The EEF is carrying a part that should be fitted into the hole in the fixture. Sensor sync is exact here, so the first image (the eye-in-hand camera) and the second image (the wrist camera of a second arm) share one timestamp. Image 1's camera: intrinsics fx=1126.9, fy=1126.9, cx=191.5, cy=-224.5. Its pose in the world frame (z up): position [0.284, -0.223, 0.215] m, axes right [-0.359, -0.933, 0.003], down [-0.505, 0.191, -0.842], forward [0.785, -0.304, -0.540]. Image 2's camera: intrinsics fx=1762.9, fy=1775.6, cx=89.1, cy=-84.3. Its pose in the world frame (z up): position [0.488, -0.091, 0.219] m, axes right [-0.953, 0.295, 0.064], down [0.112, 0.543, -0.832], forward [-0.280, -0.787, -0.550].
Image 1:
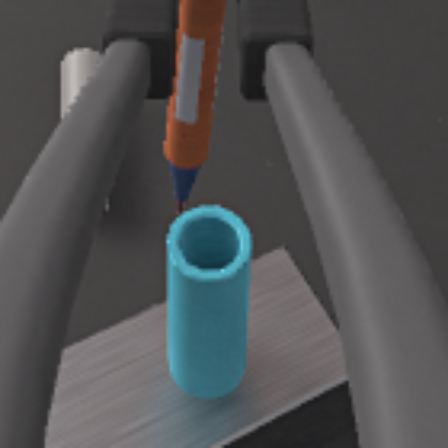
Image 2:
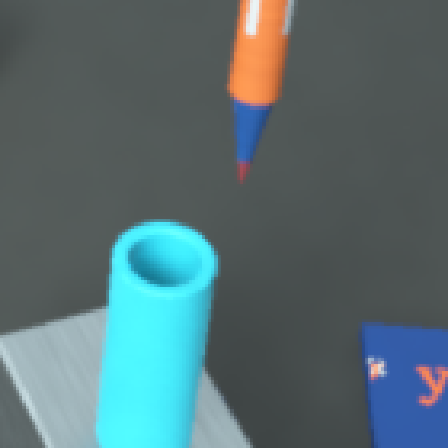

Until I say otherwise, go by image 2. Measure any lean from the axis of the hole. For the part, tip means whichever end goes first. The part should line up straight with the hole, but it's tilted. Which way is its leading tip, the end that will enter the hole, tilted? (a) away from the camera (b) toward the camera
b
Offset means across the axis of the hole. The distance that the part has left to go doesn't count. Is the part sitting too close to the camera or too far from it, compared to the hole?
Too close
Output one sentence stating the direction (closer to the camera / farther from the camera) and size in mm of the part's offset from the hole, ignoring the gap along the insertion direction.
The part is 4.7 mm closer to the camera.
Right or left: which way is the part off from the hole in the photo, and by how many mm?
Right, 9.8 mm
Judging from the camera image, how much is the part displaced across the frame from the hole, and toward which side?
9.8 mm toward the right
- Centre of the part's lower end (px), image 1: (180, 211)
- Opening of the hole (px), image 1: (209, 241)
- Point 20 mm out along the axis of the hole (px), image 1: (211, 172)
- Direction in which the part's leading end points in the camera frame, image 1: [-0.07, 0.84, 0.54]
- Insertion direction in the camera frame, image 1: [0.00, 0.84, 0.54]
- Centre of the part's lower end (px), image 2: (241, 180)
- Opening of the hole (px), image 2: (165, 257)
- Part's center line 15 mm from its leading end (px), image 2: (253, 95)
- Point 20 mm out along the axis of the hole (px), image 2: (176, 159)
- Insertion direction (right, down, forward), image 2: [-0.06, 0.83, 0.55]
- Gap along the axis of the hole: 21.8 mm
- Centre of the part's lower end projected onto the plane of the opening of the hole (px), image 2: (225, 288)
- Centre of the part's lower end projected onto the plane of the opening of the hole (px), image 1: (180, 287)
